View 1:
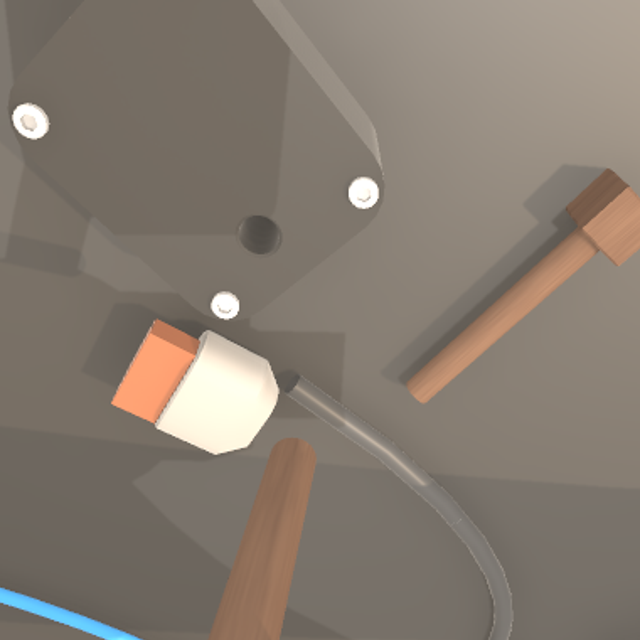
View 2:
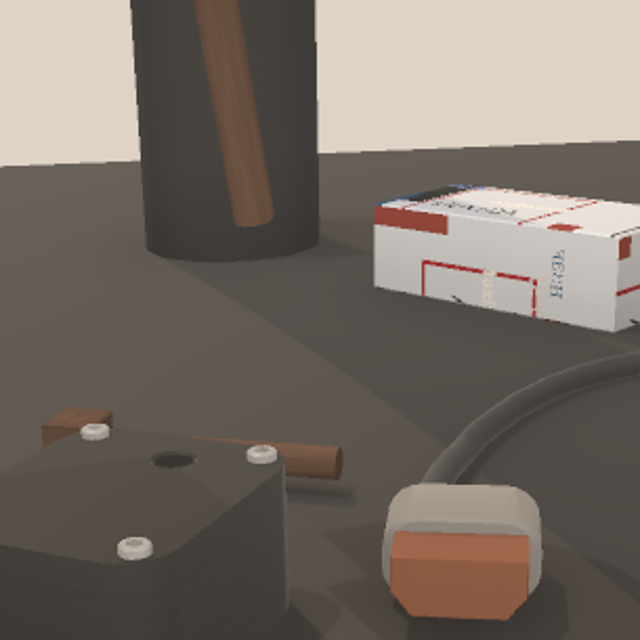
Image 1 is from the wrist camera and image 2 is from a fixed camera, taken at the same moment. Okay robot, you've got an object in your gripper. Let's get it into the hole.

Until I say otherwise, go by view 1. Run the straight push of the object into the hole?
No. Swing the object's rear end 6° right and 9° away from the camera, pivoting on its tip. Move the object 11.7 mm left and 19.0 mm towards the camera. Then push it straight in.
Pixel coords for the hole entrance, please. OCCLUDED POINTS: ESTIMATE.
(258, 236)
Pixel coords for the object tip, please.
(293, 457)
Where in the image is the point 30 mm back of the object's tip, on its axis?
(259, 583)
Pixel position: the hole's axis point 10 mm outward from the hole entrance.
(253, 257)
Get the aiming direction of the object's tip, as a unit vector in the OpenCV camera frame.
[0.03, -0.43, 0.90]
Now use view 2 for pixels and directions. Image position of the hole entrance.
(173, 458)
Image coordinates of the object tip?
(254, 219)
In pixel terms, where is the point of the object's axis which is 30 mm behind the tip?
(224, 52)
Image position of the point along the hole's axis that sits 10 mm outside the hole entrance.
(170, 406)
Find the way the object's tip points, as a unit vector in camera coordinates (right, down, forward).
[0.20, 0.85, 0.48]
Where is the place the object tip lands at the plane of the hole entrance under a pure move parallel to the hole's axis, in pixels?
(261, 427)
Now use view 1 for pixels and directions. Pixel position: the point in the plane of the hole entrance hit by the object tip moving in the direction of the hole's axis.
(304, 333)
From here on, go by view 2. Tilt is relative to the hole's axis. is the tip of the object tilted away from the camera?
yes
